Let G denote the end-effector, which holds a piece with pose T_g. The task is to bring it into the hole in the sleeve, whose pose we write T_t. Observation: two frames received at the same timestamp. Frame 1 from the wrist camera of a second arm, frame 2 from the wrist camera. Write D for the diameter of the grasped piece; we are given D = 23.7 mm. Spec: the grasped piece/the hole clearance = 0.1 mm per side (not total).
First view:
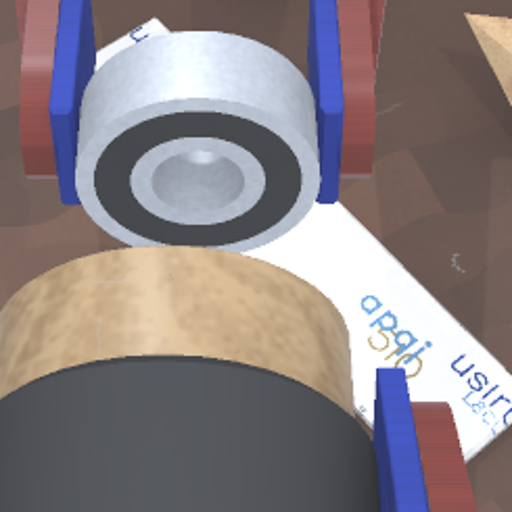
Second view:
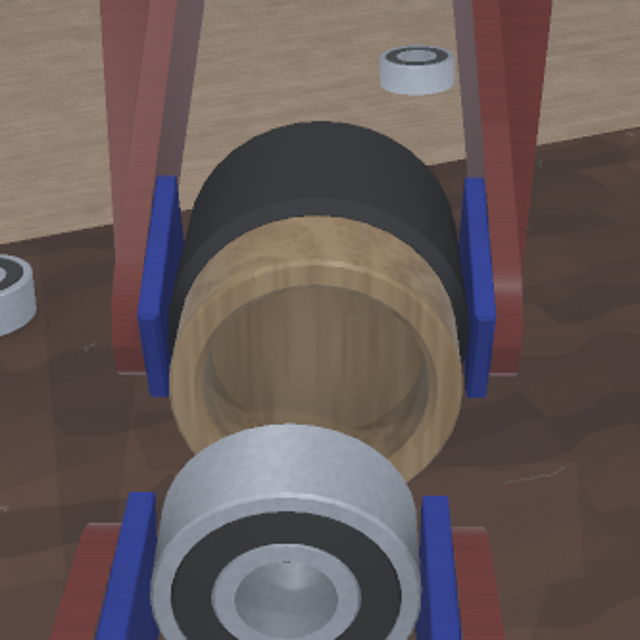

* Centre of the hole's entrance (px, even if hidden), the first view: (172, 344)
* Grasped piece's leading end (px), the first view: (198, 182)
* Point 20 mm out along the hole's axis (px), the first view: (177, 160)
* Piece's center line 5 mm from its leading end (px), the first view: (198, 143)
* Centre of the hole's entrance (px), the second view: (315, 391)
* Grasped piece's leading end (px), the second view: (289, 525)
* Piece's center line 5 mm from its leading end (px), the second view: (287, 565)
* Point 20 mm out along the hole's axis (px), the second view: (310, 516)
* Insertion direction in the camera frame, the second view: [-0.02, -0.37, 0.93]
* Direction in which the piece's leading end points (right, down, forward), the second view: [-0.03, -0.43, 0.90]
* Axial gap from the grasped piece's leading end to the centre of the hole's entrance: 19 mm
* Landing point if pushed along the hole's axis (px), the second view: (297, 407)
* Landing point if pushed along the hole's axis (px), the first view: (194, 357)

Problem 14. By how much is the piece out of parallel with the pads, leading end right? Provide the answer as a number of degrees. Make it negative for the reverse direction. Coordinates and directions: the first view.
1

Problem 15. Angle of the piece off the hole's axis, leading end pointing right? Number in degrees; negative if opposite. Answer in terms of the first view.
1

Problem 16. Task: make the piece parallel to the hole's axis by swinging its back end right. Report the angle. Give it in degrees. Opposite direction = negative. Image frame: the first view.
1

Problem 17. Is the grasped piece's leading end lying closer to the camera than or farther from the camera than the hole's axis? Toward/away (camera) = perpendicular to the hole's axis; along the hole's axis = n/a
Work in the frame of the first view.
Farther

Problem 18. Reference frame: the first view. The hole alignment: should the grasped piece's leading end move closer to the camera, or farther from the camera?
Closer

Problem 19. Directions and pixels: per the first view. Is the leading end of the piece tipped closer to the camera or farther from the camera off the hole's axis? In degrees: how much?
Closer, 4°

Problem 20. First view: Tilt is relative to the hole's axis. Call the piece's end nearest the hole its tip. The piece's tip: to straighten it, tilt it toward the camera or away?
Away, by 4°.

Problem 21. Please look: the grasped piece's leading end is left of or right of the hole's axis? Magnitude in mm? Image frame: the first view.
Right, 2 mm
